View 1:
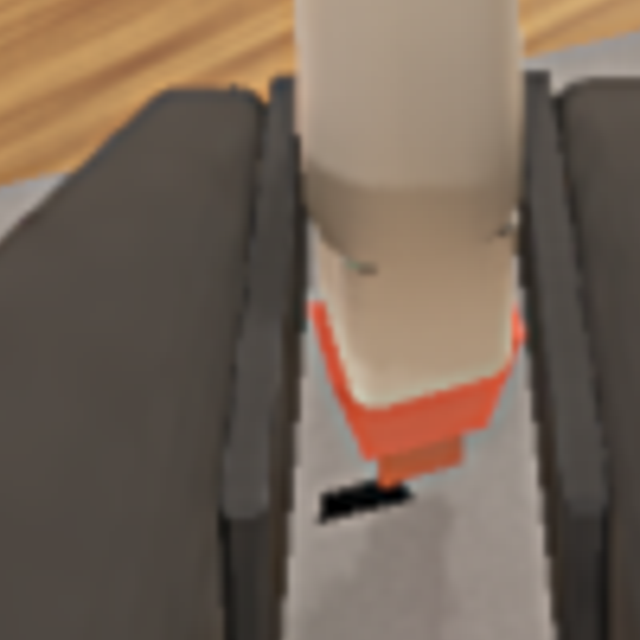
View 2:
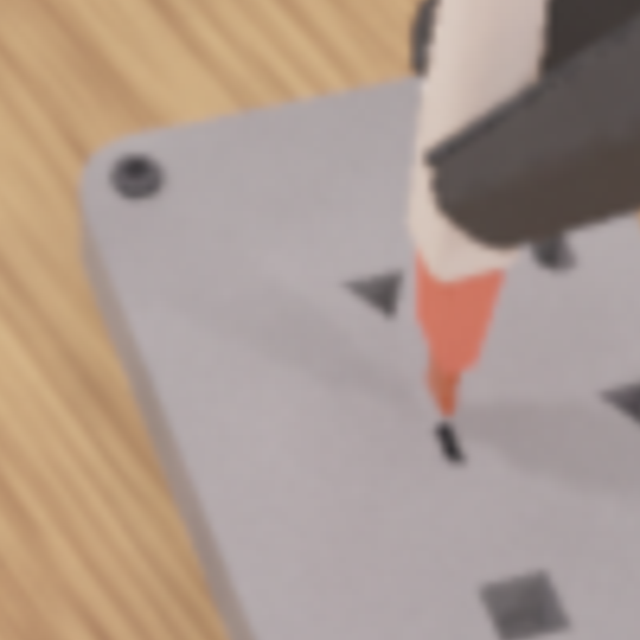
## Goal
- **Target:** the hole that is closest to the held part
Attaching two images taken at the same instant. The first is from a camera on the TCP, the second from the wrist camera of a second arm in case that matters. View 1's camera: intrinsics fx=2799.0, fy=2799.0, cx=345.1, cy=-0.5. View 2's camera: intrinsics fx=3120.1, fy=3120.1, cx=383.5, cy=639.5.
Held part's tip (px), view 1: [419, 466]
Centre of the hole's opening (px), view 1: [363, 497]
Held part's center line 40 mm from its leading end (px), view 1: [410, 128]
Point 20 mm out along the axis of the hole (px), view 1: [351, 359]
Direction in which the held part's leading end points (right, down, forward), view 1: [0.03, 0.47, 0.88]
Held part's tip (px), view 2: [438, 398]
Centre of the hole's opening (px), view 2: [449, 443]
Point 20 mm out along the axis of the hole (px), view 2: [471, 289]
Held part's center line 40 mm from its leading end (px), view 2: [485, 61]
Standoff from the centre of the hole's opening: 2.5 mm
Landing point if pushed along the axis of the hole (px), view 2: [436, 417]
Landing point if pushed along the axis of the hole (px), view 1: [419, 481]

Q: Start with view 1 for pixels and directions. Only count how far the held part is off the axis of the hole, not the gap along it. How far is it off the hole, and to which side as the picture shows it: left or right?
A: 3.0 mm to the right

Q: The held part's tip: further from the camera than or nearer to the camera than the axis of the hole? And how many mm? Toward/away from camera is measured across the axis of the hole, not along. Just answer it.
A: Further, 0.7 mm
